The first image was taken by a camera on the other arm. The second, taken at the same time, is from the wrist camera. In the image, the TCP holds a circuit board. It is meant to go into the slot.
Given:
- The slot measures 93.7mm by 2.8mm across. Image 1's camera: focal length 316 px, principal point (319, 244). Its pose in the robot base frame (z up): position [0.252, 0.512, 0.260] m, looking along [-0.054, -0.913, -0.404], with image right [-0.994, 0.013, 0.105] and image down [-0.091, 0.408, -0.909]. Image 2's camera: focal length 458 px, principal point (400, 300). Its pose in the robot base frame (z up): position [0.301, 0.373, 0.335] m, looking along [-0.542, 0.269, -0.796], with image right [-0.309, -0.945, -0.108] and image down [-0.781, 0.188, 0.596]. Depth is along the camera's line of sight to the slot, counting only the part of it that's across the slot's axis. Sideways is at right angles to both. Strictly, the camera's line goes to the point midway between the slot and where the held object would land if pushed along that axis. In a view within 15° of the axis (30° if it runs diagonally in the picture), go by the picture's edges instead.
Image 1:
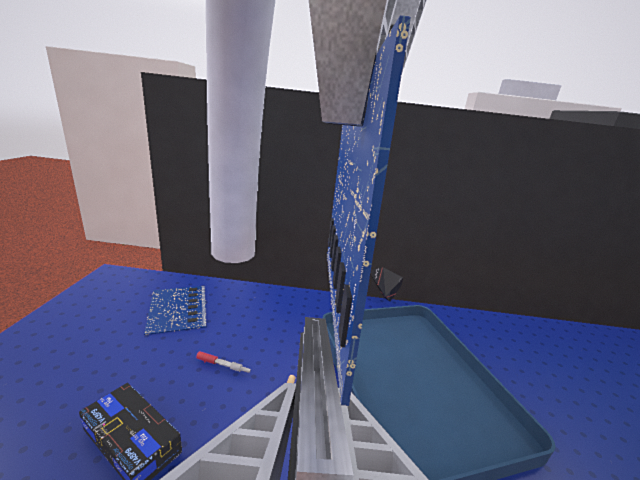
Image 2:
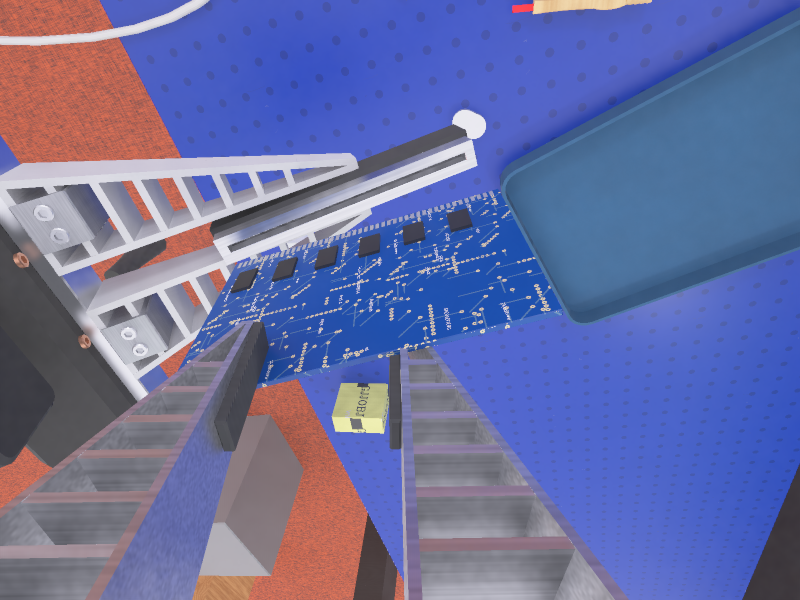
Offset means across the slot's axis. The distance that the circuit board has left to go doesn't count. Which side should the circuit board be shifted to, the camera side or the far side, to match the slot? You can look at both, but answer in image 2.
The camera side, 3.4 mm.
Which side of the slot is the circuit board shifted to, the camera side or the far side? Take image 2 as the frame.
The far side, 3.4 mm.
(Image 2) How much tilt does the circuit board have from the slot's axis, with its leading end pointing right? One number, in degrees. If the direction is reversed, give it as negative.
+14
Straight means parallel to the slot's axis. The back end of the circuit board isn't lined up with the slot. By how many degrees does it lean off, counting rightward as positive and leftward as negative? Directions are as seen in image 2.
-14°
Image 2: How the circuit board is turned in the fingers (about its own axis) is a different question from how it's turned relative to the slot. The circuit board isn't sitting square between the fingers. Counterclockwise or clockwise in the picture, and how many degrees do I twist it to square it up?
Clockwise, 17°
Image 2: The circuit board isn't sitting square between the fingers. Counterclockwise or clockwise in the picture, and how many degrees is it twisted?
Counterclockwise, 17°
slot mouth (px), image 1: (317, 358)
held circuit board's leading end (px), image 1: (333, 300)
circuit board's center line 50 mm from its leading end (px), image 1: (353, 145)
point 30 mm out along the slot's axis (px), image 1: (326, 271)
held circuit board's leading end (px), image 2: (362, 229)
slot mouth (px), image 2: (349, 202)
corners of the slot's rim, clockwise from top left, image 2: (231, 244), (461, 154), (463, 161), (234, 251)
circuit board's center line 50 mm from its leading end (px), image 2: (351, 319)
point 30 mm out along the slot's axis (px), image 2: (363, 231)
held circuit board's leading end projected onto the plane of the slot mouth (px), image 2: (352, 210)
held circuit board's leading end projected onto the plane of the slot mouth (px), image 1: (327, 359)
